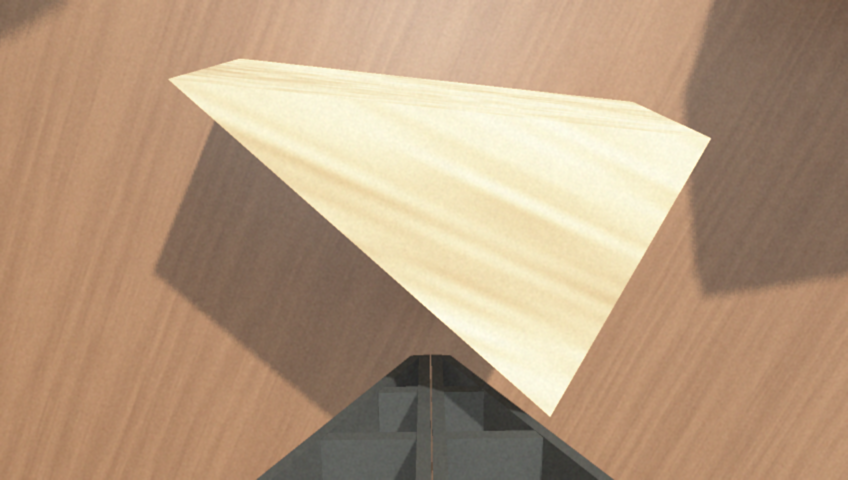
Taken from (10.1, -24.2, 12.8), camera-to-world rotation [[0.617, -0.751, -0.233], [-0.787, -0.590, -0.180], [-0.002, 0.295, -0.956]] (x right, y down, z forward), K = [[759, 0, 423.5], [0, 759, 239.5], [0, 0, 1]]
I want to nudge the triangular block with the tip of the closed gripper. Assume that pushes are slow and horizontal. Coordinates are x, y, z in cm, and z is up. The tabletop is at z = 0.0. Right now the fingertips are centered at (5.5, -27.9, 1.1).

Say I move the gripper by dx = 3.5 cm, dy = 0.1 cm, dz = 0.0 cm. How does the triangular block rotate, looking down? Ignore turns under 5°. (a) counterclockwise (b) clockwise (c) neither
a
